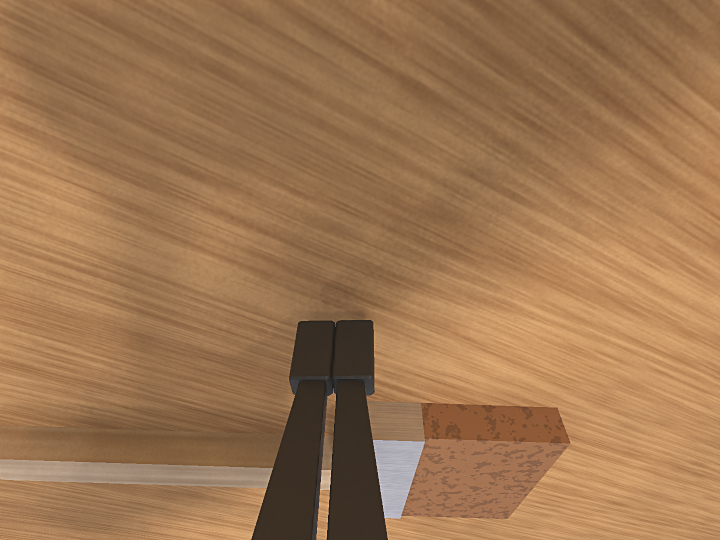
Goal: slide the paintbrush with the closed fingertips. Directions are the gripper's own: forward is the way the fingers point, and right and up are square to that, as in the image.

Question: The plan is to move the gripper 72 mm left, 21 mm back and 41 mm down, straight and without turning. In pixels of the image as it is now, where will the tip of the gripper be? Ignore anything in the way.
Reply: (90, 483)

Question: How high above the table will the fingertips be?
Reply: 26 mm

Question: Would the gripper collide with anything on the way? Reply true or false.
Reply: false

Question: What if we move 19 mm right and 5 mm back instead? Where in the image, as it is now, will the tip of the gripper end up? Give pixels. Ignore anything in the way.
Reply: (414, 343)

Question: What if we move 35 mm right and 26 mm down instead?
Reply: (464, 384)
